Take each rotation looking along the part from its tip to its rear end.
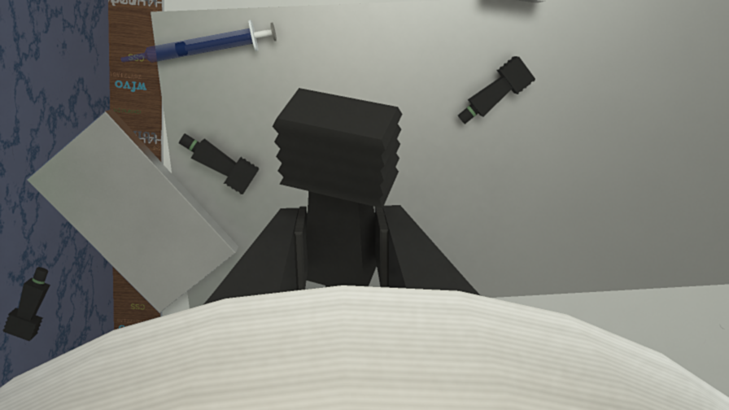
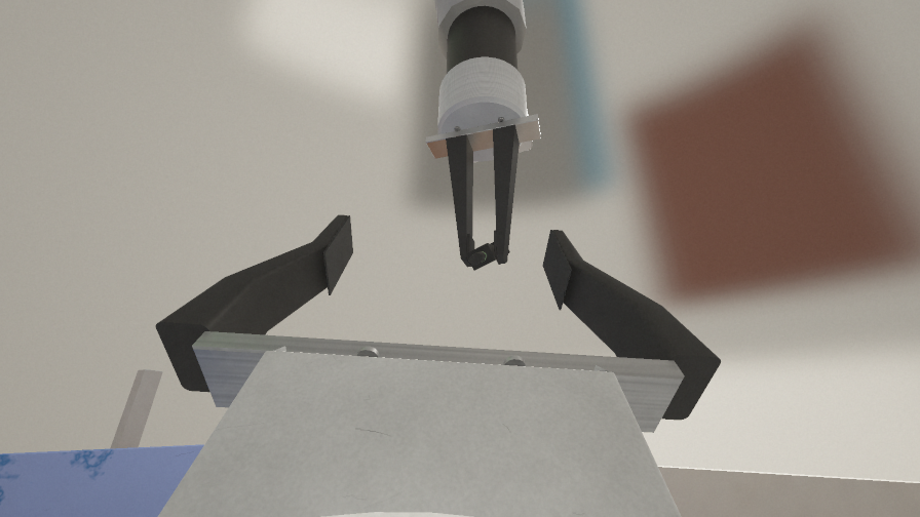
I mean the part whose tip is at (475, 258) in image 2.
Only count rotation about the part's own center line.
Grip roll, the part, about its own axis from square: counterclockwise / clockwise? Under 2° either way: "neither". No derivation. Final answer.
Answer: counterclockwise
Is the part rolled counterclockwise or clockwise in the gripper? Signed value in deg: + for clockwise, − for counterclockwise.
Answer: -21
